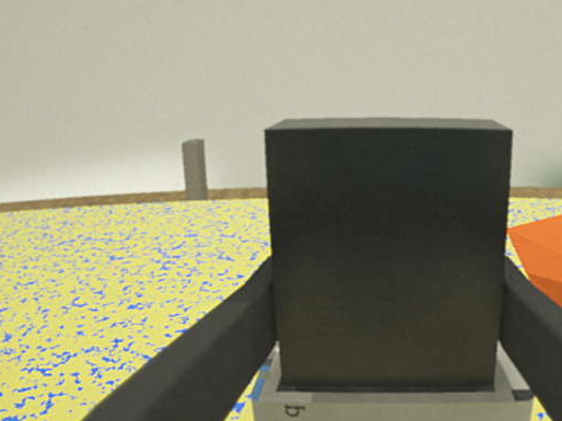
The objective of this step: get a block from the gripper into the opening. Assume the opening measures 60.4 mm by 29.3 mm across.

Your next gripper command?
It's lined up and straight, so guide it straight in.
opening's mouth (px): [385, 366]
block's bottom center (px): [388, 362]
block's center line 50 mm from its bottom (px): [388, 194]
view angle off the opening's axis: 60°
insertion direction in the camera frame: [0.00, 0.93, 0.37]
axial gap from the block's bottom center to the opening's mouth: 1 mm
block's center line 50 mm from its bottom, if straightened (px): [387, 194]
